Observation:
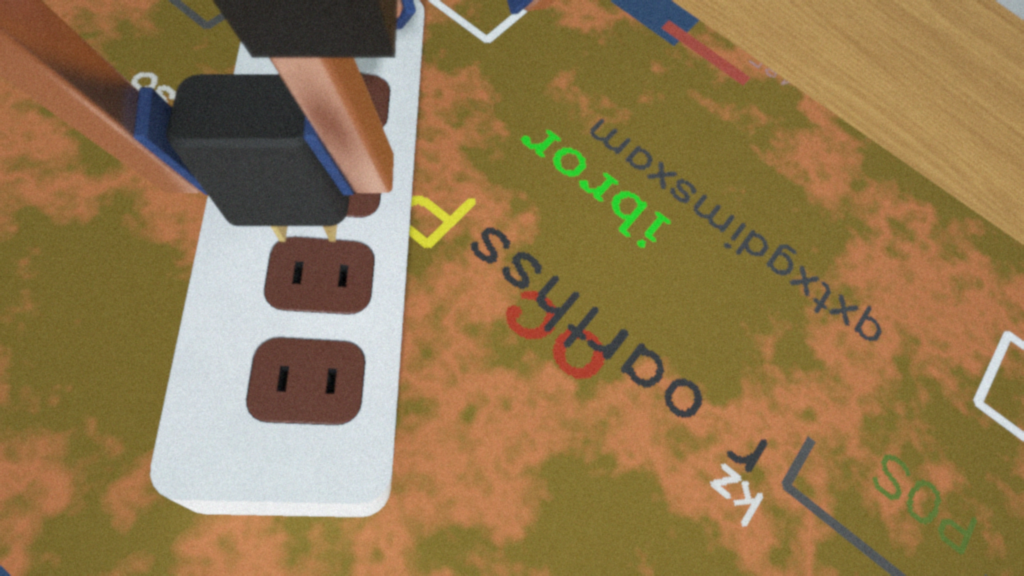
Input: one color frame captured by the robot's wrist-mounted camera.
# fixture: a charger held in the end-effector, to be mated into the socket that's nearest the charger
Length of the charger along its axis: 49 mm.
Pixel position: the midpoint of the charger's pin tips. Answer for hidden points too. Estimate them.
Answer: [309, 231]
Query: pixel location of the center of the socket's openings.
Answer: [320, 274]
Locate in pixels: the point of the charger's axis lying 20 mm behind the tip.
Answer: [286, 188]
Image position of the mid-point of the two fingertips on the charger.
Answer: [281, 174]
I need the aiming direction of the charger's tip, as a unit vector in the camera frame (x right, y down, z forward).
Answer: [0.00, 0.42, 0.91]
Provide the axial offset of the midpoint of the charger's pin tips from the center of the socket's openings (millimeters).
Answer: 25 mm
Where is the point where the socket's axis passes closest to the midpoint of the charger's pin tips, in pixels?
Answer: [312, 231]
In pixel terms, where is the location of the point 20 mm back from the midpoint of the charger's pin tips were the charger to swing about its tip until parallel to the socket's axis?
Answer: [301, 189]
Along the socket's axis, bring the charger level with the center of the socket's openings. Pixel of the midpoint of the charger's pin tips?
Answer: [318, 273]
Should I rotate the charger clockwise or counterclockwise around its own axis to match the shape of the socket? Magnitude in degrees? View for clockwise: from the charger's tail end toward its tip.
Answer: 0°
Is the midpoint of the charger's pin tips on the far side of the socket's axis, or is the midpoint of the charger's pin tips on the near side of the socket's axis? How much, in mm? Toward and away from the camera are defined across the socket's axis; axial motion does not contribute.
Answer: 0 mm
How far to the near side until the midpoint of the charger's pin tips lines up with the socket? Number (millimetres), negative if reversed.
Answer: 0
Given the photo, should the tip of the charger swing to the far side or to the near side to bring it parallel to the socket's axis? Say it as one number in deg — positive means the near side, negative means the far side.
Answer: -3
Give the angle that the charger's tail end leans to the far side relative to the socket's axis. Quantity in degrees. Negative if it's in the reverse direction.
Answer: +3
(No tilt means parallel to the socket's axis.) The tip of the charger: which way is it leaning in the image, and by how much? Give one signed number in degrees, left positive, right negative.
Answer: -9°
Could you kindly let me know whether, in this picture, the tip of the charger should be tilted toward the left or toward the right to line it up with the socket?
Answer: The tip should be tilted toward the left.
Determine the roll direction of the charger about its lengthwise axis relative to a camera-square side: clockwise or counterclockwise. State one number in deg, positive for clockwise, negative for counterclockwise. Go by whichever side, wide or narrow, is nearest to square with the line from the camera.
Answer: +30
